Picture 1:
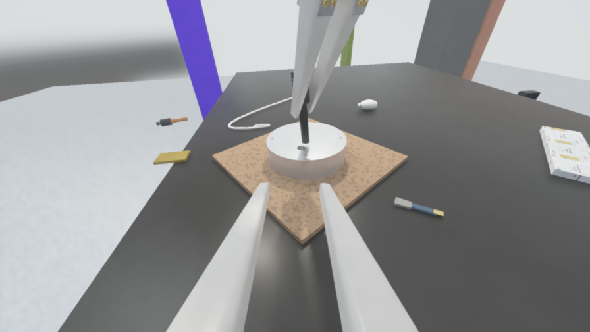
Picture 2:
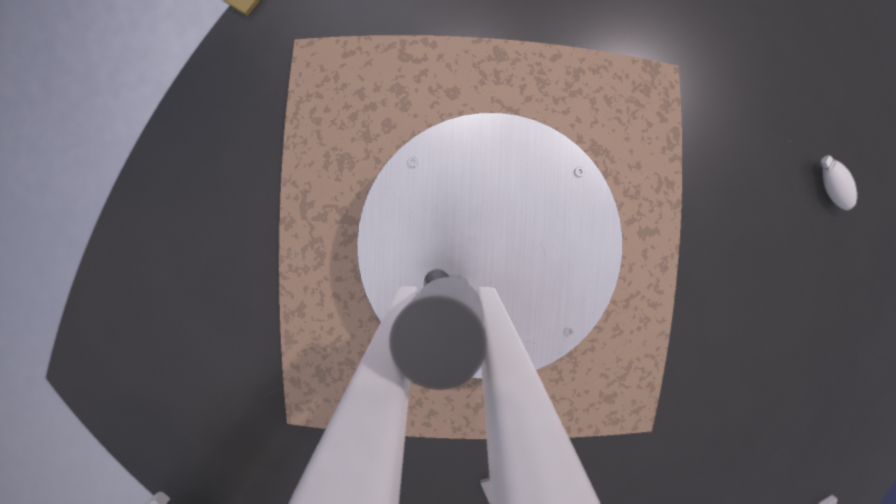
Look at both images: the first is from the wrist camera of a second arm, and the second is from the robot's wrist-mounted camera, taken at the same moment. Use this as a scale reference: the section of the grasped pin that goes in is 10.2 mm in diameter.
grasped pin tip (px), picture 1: (305, 142)
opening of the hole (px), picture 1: (301, 147)
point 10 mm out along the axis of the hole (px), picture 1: (301, 140)
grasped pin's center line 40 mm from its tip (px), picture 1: (303, 111)
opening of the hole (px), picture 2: (437, 283)
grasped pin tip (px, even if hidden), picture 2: (456, 287)
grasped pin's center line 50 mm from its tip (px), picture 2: (448, 310)
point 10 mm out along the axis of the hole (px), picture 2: (436, 287)
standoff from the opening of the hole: 5.2 mm
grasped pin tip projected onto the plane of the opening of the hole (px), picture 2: (455, 285)
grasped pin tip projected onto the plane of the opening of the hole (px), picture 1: (305, 145)
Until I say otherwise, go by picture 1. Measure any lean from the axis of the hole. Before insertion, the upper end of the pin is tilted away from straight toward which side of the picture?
Left
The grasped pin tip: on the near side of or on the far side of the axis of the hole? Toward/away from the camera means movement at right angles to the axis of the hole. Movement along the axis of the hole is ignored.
far side
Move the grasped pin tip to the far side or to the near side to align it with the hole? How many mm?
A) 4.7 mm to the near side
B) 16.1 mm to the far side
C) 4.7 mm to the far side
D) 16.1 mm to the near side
A
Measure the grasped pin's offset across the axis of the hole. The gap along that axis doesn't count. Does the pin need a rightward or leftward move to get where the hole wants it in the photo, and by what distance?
Leftward, 5.5 mm
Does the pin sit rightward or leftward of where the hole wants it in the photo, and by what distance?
Rightward, 5.5 mm
